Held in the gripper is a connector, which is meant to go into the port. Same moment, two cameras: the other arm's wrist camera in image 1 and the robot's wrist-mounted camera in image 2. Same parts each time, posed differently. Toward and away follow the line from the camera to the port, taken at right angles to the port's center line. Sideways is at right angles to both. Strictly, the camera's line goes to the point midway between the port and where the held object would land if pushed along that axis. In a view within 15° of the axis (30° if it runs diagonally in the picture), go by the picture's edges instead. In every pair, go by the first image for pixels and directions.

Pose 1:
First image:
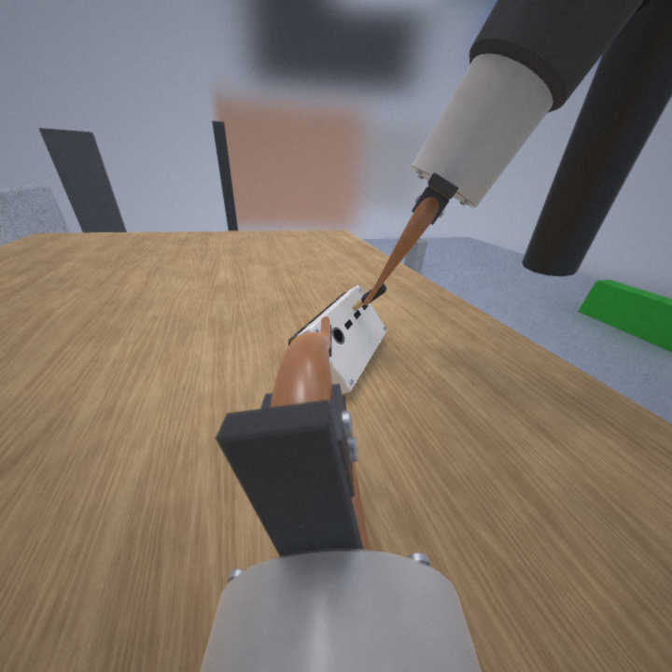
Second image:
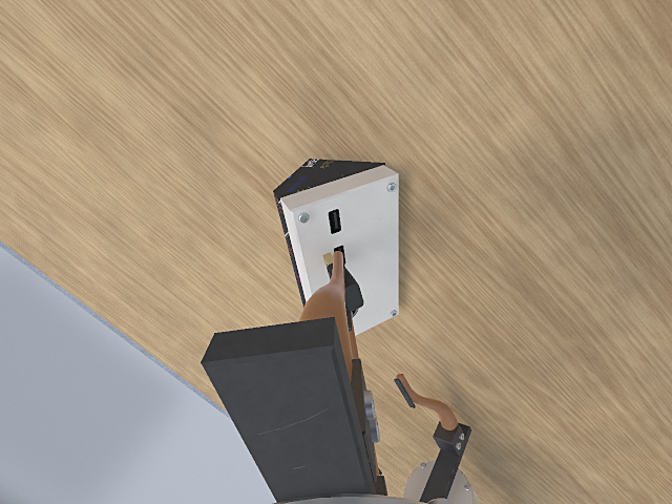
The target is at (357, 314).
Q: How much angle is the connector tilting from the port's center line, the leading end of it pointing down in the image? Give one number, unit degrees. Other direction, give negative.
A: +6.2
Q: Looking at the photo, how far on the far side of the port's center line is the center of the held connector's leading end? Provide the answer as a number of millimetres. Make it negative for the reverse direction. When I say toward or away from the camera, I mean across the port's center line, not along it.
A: -1.2
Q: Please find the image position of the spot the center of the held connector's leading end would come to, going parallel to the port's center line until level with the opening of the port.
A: (353, 308)
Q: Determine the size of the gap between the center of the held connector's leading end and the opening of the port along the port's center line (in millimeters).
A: 1.7

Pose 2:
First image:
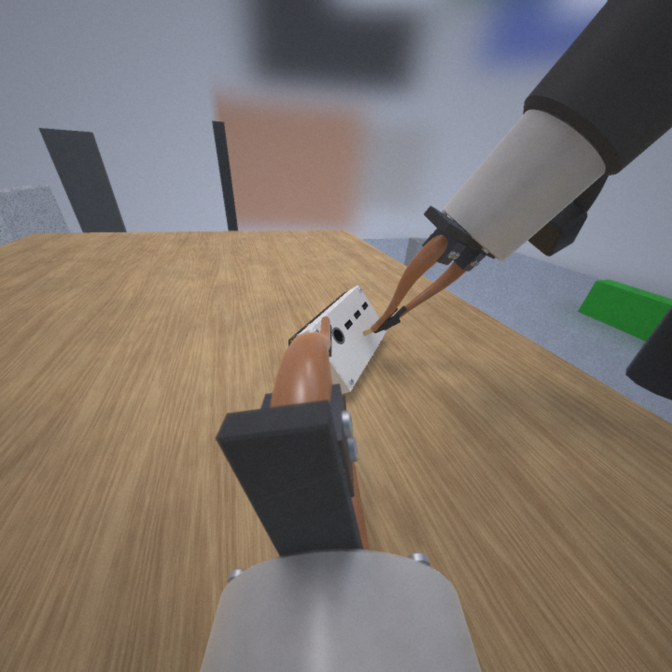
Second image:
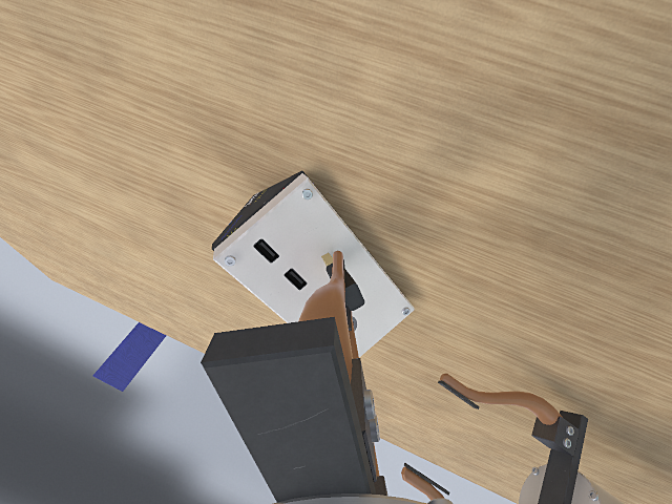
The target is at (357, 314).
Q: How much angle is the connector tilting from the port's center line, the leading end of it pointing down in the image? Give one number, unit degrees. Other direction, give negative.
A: -1.2
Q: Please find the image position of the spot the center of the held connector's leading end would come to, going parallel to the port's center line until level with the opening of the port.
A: (365, 332)
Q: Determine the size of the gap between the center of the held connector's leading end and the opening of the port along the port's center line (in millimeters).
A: 0.6

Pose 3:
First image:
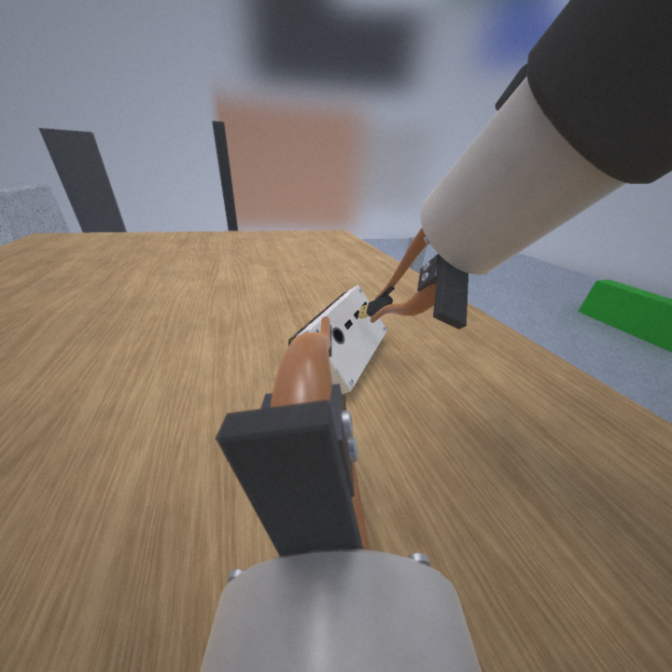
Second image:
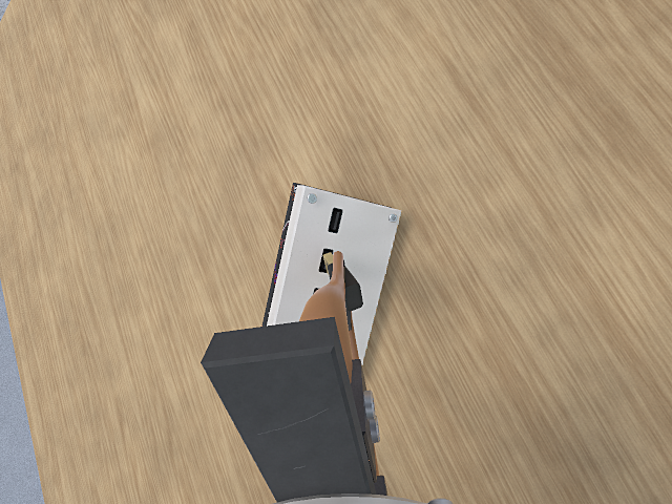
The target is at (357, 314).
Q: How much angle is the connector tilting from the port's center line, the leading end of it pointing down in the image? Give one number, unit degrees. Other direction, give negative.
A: -6.1
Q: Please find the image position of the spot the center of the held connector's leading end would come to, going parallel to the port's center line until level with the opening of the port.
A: (357, 314)
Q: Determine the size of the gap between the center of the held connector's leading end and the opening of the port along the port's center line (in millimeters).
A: 4.3

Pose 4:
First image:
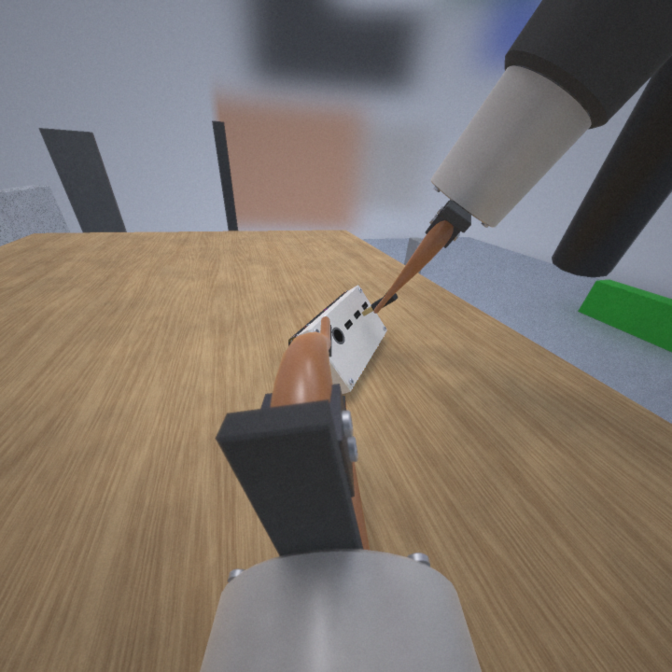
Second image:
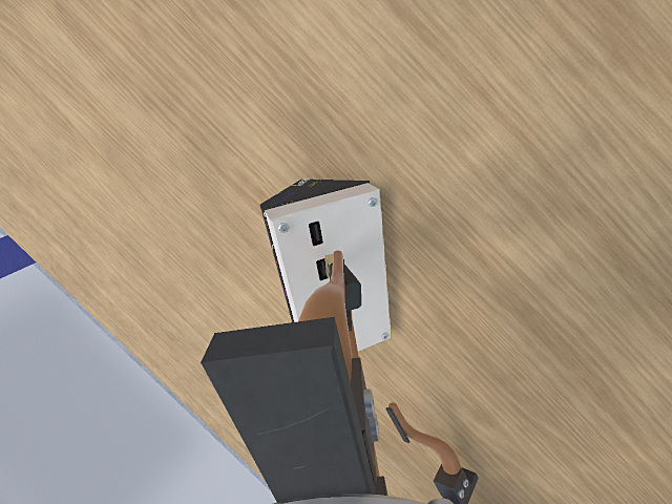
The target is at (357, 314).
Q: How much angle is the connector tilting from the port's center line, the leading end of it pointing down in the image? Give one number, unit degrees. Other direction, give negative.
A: +2.4
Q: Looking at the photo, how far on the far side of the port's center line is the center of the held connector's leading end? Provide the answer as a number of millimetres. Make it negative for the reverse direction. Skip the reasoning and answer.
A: +5.4
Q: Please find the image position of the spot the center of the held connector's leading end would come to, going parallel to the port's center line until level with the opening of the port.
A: (360, 314)
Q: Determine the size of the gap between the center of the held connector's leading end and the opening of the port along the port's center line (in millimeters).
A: 5.0

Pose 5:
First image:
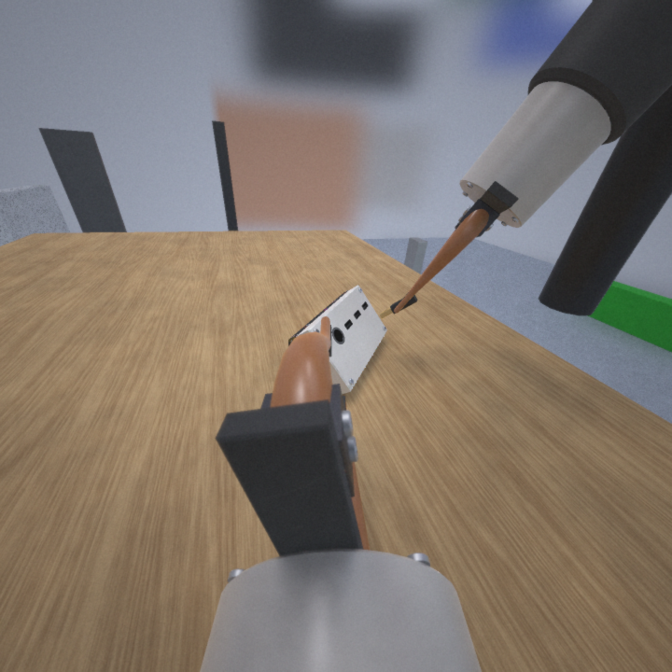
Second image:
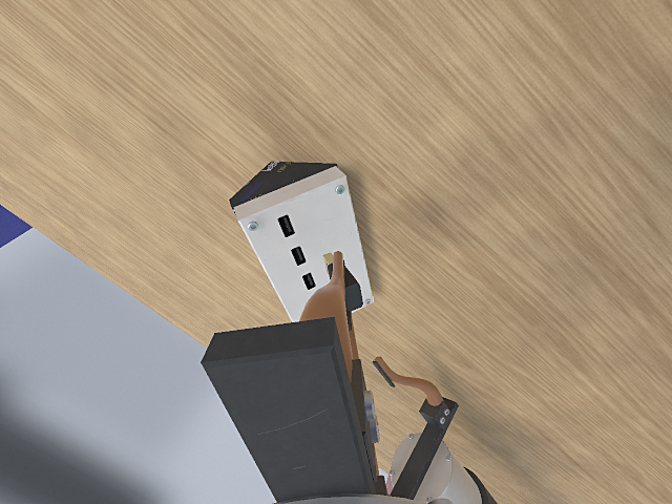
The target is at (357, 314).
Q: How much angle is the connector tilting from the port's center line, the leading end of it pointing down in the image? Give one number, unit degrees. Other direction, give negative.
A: +2.2
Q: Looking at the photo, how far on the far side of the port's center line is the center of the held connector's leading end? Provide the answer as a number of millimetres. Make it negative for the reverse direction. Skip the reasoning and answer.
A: +6.3
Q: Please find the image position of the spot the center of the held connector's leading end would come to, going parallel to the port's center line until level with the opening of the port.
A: (365, 323)
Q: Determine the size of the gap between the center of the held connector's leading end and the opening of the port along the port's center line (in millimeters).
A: 19.8

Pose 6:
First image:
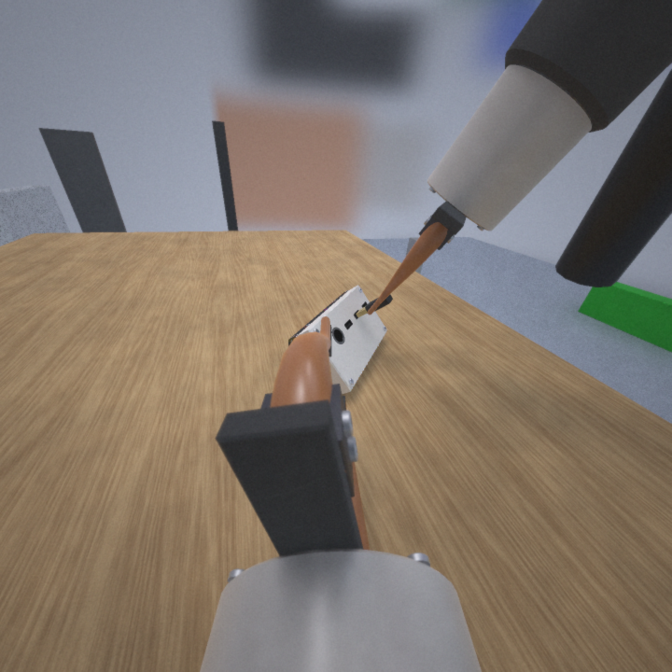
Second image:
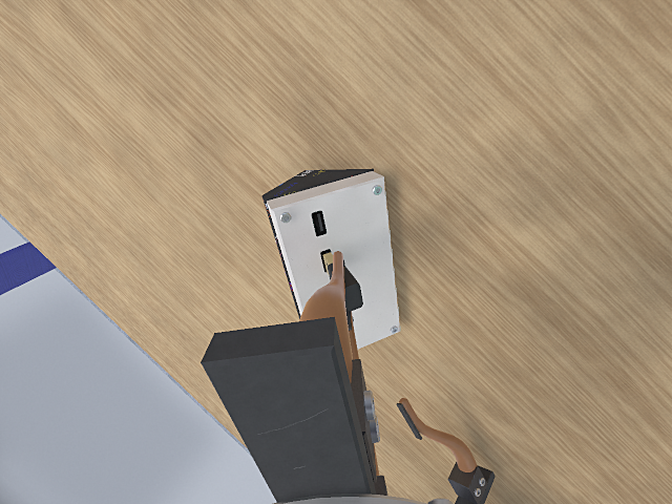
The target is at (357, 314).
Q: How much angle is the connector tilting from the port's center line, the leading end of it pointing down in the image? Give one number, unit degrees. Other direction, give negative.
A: 0.0
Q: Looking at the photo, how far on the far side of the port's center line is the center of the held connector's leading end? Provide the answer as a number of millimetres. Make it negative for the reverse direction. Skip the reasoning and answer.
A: 0.0
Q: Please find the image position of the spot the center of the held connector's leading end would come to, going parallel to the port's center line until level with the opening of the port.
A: (357, 314)
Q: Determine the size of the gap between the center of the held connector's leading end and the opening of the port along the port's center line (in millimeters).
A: 2.3
